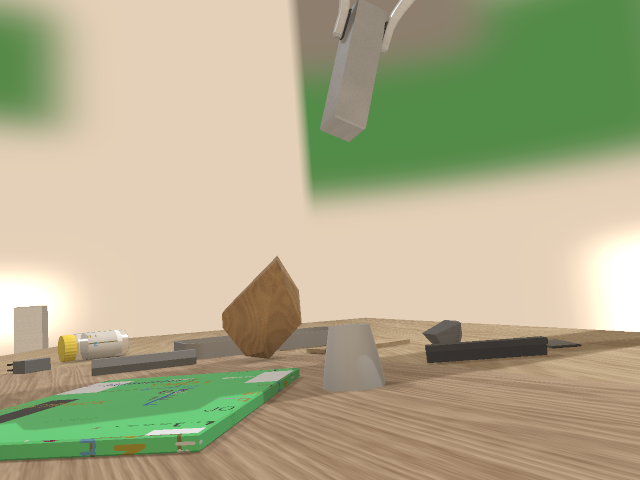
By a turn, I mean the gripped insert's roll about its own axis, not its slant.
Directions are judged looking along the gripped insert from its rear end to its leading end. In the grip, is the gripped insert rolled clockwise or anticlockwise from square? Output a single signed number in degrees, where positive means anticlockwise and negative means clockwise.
+10

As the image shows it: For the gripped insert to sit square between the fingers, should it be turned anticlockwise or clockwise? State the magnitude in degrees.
10 degrees anticlockwise
